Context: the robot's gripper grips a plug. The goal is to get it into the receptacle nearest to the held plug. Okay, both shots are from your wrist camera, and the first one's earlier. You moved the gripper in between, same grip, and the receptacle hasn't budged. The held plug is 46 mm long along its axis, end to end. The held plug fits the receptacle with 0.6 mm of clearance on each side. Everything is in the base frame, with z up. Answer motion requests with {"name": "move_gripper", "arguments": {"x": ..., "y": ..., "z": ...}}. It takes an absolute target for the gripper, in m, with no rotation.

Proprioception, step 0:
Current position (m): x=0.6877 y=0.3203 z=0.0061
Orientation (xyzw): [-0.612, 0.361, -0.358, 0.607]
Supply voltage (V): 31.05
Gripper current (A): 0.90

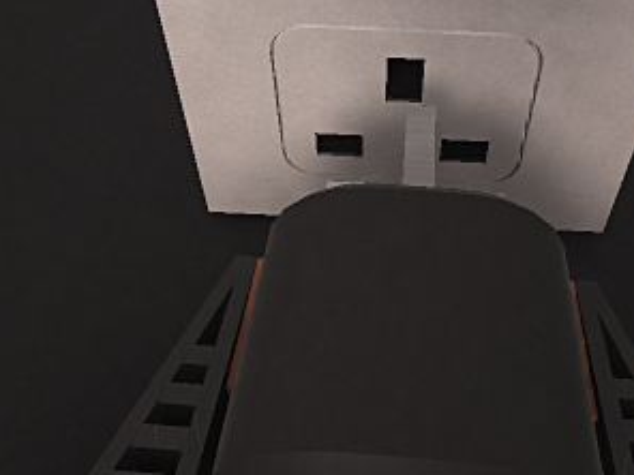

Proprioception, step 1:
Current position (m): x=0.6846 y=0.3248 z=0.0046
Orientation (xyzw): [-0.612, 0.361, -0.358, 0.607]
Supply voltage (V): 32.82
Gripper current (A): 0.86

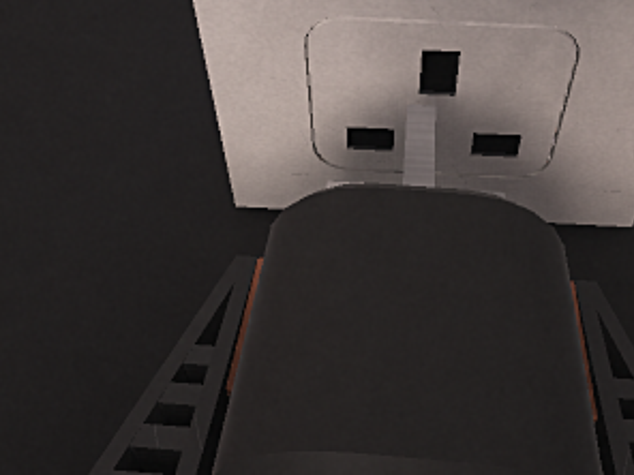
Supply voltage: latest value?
32.82 V
